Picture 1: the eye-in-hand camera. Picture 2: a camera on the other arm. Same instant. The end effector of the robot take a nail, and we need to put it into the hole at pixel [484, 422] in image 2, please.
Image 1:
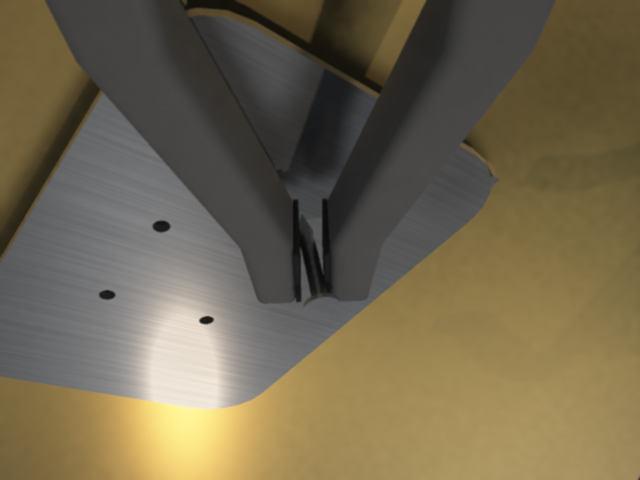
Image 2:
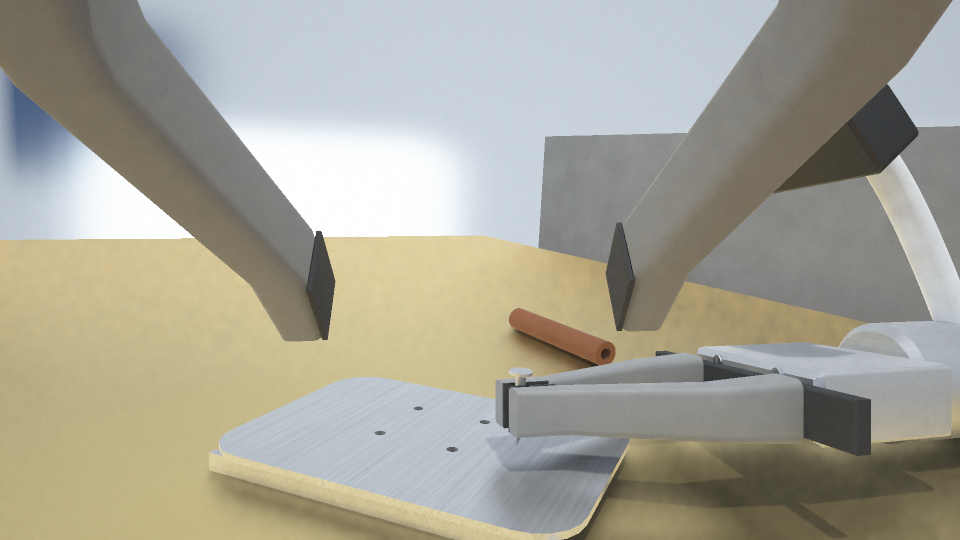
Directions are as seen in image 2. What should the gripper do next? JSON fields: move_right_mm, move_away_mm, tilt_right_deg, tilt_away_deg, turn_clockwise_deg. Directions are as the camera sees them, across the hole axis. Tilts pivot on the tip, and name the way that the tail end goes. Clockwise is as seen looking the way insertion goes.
{"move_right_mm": -12.0, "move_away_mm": 30.3, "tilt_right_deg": 0, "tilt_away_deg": 0, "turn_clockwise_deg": 0}

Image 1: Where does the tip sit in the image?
(301, 215)

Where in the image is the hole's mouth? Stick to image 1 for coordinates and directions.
(161, 226)

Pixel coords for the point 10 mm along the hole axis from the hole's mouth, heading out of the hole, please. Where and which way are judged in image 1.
(162, 259)

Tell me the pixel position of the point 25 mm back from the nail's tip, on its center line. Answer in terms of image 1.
(321, 303)

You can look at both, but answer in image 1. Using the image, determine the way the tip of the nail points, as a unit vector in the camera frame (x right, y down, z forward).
[-0.18, -0.75, 0.64]

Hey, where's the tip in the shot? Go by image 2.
(516, 444)

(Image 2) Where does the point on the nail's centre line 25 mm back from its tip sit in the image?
(520, 374)

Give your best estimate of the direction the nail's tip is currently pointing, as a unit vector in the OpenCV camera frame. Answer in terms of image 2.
[-0.05, 0.99, 0.15]

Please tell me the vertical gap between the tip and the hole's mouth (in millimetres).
4 mm

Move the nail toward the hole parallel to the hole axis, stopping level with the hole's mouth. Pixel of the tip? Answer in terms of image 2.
(516, 457)

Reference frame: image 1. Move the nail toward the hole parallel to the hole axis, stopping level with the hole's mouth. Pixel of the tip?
(298, 201)

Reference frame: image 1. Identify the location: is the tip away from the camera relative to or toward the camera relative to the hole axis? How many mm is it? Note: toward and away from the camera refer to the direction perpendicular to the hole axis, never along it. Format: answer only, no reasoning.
Toward, 3 mm

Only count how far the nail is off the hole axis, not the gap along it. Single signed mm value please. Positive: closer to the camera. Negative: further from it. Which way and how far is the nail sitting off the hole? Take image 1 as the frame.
3
